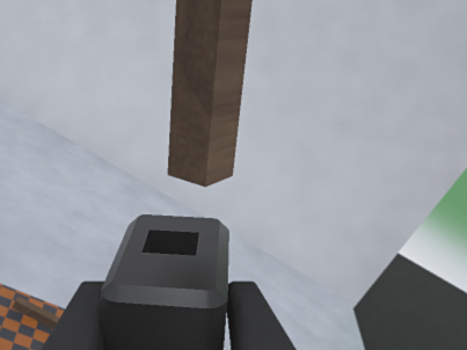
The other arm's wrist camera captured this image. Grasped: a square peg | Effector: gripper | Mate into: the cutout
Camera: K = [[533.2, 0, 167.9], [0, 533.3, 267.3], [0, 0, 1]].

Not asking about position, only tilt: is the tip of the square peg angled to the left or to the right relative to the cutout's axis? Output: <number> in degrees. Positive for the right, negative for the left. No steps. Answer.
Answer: -2
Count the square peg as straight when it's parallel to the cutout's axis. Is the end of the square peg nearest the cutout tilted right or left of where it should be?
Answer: left
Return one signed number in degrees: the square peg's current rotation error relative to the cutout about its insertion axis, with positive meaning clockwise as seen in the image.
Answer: 33
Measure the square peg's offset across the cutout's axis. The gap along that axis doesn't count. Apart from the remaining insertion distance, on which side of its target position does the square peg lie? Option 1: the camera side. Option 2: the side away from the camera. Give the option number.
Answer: 2
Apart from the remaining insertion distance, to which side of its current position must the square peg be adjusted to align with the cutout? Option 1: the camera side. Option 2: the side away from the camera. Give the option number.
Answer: 1
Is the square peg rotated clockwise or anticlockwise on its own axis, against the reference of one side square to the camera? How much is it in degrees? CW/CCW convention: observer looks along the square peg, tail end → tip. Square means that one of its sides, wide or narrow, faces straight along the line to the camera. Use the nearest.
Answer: Clockwise, 35 deg
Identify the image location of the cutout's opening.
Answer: (171, 242)
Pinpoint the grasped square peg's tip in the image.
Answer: (200, 175)
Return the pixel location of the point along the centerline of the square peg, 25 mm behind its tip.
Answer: (211, 37)
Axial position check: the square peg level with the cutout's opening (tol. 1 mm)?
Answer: No
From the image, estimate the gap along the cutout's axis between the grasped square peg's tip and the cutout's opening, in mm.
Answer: 11.4 mm
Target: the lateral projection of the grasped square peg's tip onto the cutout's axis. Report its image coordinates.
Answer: (172, 186)
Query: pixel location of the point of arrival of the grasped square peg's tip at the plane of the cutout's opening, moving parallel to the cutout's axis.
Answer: (198, 228)
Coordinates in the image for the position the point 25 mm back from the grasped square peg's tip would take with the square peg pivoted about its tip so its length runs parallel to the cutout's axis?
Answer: (206, 37)
